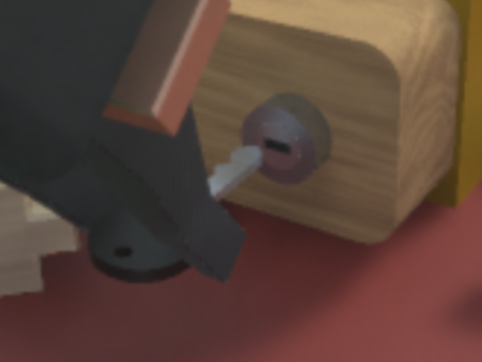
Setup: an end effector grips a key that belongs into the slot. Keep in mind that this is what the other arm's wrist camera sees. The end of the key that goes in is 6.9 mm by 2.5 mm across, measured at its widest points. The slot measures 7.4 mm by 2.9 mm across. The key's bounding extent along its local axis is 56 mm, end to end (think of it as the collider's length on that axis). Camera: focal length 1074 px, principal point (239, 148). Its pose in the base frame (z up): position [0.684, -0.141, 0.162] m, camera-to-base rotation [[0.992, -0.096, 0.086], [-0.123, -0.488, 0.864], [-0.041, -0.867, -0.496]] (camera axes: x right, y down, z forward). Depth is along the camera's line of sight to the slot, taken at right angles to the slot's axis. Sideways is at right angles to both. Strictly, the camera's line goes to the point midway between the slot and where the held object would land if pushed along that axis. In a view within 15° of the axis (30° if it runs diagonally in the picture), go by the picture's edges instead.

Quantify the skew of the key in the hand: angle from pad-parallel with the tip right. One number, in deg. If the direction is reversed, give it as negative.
4
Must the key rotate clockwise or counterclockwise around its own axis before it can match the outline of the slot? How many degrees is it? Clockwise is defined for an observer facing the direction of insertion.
Unclear from this view: probably between 7° clockwise and 26° counterclockwise. I'd look again from closer, or from another side.
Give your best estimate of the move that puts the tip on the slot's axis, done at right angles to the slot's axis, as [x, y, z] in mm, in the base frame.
[2.5, -2.1, -0.1]
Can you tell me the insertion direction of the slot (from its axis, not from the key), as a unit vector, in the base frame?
[0.65, 0.76, 0.00]
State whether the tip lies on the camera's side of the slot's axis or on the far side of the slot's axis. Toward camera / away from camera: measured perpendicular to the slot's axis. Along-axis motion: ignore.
Far side
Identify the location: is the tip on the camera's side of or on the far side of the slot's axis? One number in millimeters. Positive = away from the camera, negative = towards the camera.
2
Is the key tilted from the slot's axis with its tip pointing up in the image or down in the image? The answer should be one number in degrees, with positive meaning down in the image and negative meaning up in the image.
0
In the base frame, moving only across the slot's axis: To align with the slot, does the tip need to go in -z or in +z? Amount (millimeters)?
0 mm
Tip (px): (256, 150)
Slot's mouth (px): (277, 146)
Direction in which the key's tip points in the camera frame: [0.55, -0.44, 0.72]
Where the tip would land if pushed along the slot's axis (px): (266, 142)
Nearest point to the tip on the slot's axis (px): (267, 154)
